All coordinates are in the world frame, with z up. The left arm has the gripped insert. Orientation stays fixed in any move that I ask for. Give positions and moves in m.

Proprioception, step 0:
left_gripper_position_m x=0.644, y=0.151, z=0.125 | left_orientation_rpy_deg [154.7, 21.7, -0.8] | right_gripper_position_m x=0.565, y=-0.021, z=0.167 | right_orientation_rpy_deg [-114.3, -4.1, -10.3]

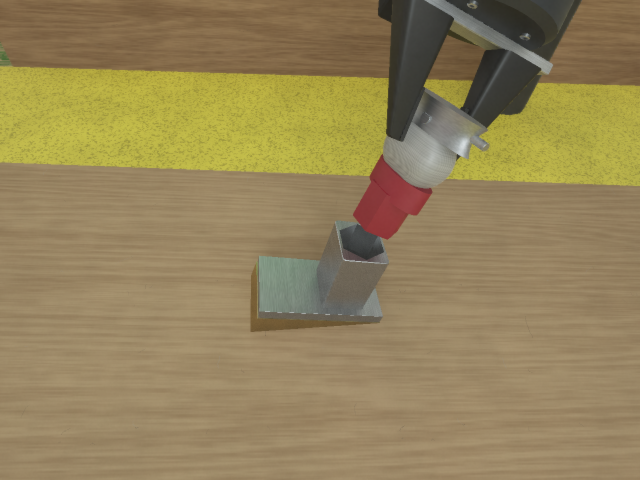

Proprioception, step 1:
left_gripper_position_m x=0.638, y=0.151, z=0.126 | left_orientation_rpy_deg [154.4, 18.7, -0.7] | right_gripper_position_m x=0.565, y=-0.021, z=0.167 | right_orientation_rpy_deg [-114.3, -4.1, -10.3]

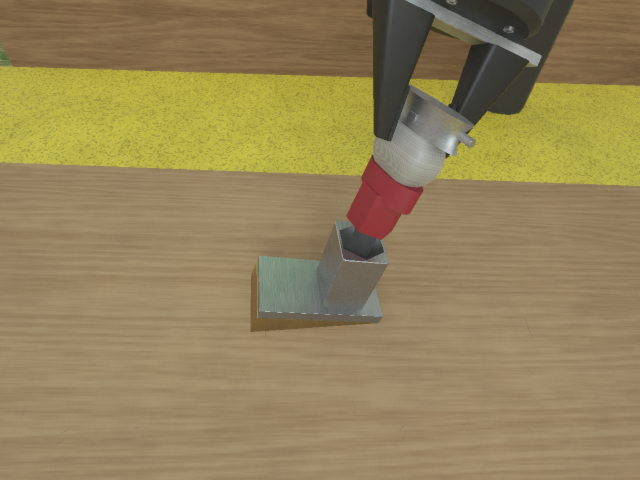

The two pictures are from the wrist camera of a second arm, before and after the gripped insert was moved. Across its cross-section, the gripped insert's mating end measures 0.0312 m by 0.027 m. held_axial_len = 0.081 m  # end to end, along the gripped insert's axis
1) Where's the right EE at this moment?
x=0.565, y=-0.021, z=0.167
